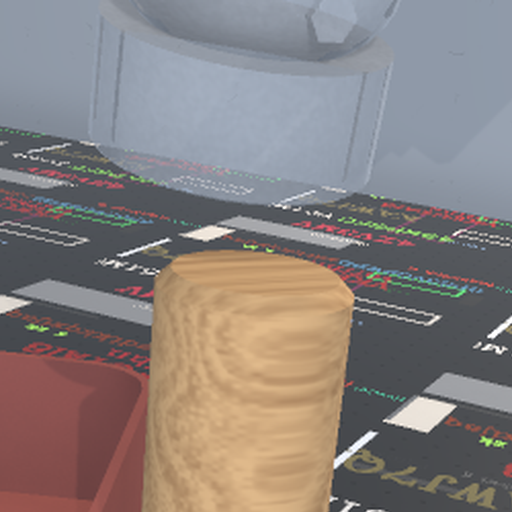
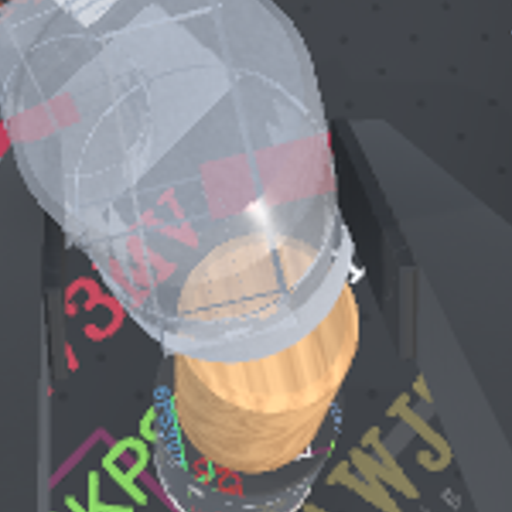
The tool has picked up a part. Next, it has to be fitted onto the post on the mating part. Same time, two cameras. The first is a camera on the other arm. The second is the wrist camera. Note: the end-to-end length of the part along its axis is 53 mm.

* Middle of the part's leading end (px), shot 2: (228, 239)
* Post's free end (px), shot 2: (268, 317)
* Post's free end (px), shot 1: (256, 271)
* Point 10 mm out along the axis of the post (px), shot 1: (263, 193)
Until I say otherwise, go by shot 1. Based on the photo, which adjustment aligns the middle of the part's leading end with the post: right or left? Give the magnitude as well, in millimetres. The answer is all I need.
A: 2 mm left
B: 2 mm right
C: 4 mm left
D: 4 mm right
D
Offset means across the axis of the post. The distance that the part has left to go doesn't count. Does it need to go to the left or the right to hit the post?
right
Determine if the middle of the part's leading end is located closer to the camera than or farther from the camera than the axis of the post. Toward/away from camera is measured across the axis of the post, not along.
Closer
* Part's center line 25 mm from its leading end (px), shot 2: (199, 182)
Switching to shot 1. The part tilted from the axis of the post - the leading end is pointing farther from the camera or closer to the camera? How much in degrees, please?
9 degrees farther
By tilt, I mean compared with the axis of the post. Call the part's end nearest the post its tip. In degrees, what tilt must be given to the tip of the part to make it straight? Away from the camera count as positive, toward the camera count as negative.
-9°
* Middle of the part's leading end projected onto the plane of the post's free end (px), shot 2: (224, 272)
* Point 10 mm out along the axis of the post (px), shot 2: (272, 299)
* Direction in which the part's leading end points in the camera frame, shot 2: [0.23, 0.41, 0.88]
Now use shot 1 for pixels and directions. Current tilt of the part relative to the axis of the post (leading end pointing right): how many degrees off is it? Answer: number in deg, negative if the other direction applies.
-4
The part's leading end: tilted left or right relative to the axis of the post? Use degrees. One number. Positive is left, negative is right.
+4
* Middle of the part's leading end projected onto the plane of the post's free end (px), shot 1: (220, 284)
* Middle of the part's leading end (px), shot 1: (230, 150)
